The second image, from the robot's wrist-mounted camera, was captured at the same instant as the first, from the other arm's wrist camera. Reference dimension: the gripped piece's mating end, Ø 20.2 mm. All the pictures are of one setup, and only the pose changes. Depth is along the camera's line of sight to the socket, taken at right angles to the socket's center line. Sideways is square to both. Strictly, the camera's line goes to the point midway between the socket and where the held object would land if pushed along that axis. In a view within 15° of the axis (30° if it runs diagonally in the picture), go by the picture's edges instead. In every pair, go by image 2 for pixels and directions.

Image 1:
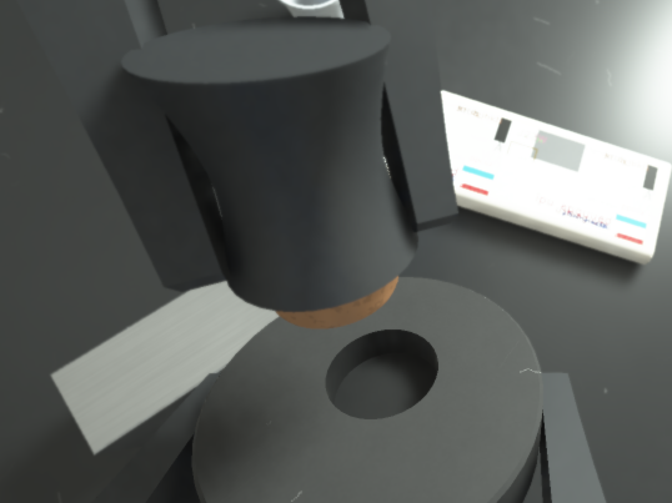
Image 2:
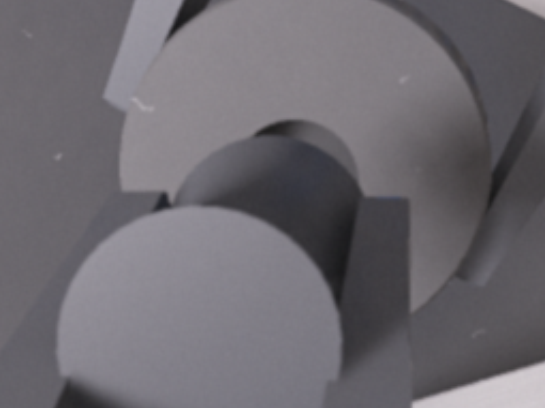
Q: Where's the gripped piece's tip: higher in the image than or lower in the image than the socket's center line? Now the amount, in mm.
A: higher, 2.9 mm
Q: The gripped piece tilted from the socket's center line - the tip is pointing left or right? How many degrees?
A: 0 deg
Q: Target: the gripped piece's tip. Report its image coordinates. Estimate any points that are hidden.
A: (283, 218)
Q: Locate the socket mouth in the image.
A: (295, 182)

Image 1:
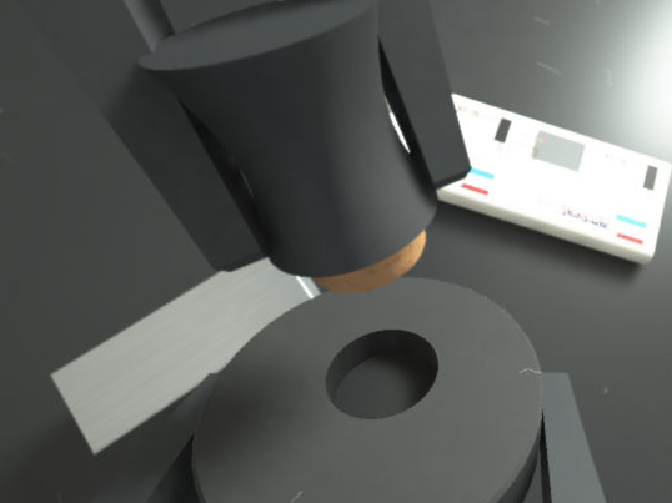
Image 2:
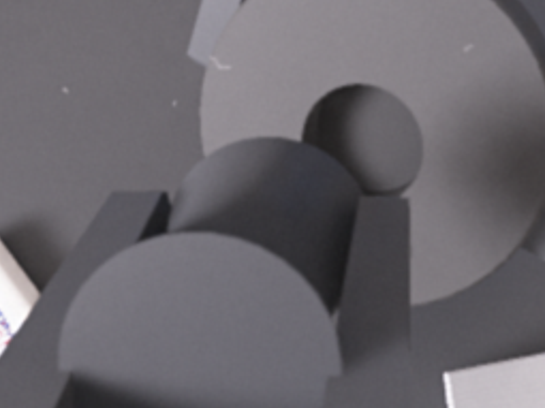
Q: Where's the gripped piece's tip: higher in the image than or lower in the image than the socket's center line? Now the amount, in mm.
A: lower, 1.0 mm
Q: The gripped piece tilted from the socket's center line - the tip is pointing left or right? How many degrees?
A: left, 10 deg
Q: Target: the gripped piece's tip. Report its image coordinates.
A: (284, 212)
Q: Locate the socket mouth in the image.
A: (361, 145)

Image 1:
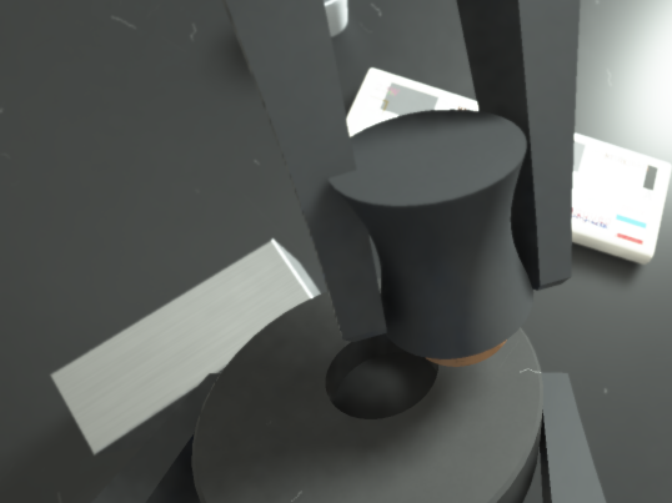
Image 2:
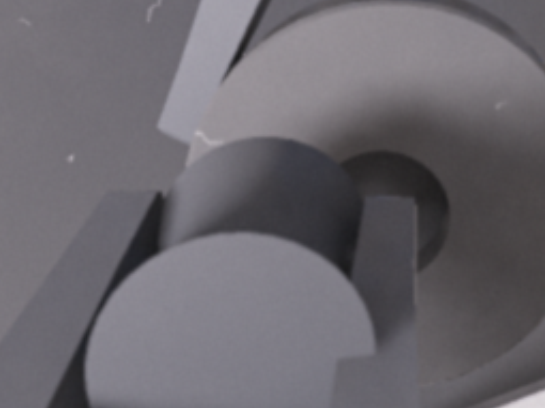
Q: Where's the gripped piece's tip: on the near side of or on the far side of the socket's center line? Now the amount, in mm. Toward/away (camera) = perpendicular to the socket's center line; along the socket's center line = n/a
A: near side, 2.8 mm
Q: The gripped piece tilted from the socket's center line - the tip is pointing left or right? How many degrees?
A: left, 5 deg
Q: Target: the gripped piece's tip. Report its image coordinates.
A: (269, 211)
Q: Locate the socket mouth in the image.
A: (380, 218)

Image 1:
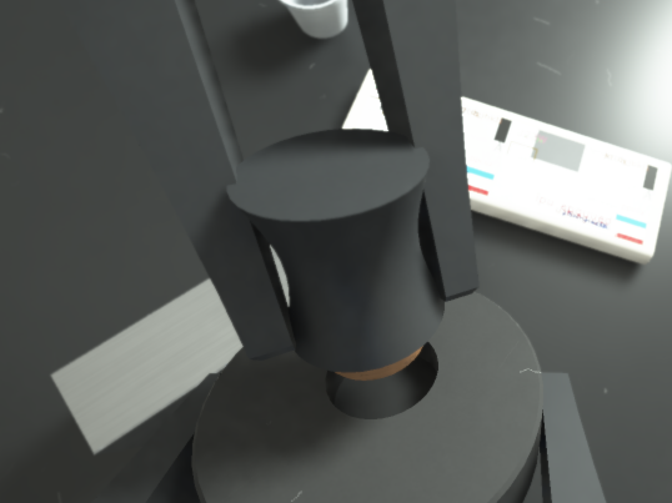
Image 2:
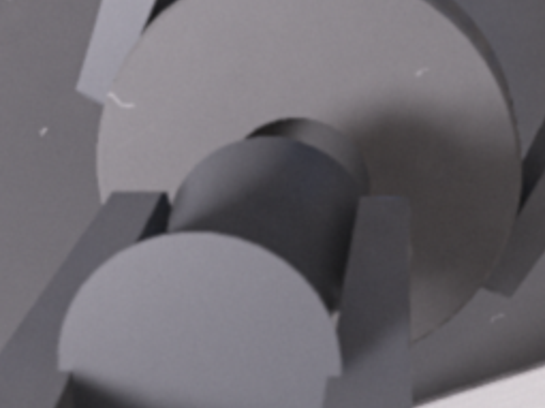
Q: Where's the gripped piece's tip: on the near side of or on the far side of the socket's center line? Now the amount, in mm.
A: 0.0 mm
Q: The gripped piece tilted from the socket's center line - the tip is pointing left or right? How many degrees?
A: 0 deg
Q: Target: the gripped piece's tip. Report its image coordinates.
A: (284, 212)
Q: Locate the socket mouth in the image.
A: (297, 187)

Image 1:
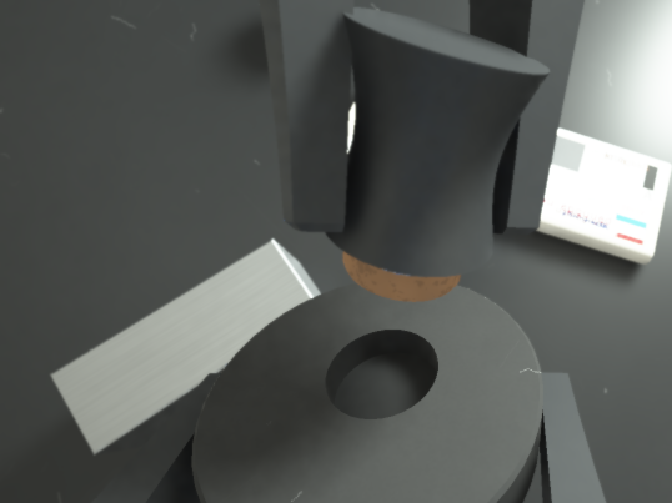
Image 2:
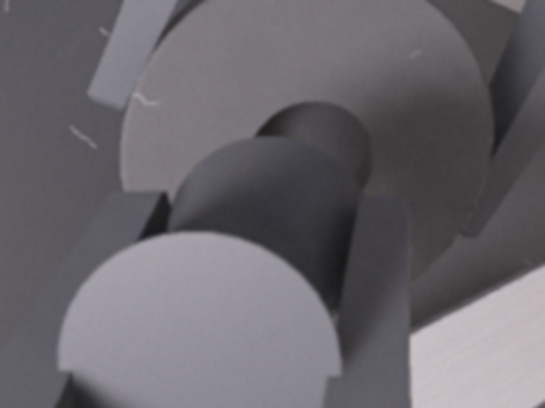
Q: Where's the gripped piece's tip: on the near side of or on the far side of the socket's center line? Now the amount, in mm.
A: near side, 4.4 mm
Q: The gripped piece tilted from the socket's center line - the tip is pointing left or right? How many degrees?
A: right, 17 deg
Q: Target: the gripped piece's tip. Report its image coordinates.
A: (284, 212)
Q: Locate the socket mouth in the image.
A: (310, 162)
